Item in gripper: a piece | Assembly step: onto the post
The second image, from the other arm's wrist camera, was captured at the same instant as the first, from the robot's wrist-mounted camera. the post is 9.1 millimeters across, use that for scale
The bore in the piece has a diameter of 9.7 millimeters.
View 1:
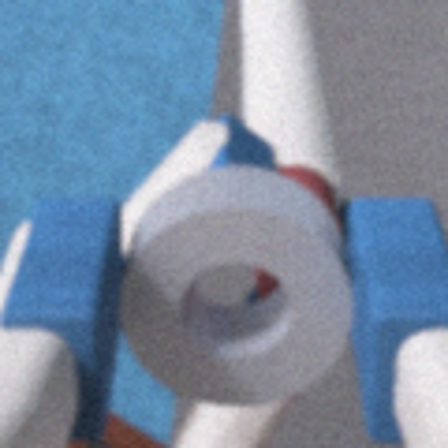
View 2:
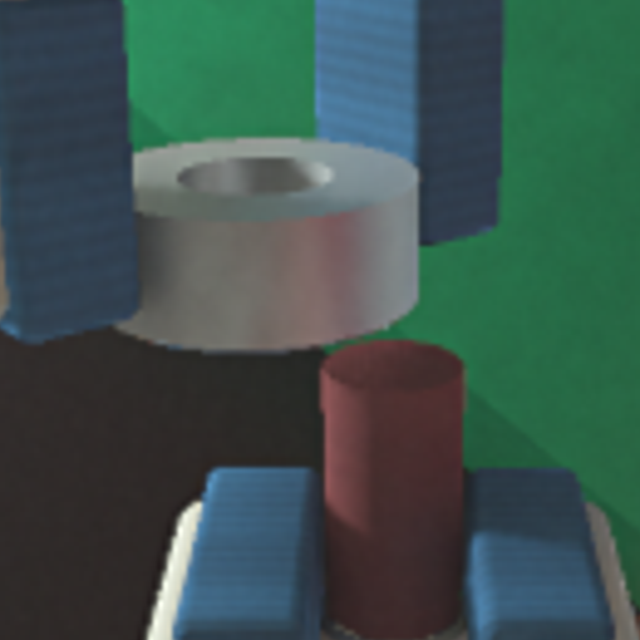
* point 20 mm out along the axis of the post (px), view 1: (316, 420)
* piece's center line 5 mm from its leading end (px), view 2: (256, 220)
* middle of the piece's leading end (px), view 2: (258, 296)
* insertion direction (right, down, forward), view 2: [0.00, 0.96, 0.30]
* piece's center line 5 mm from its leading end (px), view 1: (235, 292)
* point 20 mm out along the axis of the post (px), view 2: (393, 55)
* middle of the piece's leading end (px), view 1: (235, 262)
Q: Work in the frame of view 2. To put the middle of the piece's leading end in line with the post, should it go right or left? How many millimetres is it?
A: right, 9 mm
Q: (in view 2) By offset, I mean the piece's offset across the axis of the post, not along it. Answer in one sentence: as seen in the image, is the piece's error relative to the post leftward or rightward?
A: Its error is leftward.
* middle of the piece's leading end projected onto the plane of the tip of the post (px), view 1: (235, 237)
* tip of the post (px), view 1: (302, 285)
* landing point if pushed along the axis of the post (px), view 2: (260, 364)
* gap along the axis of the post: 5 mm
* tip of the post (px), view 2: (393, 364)
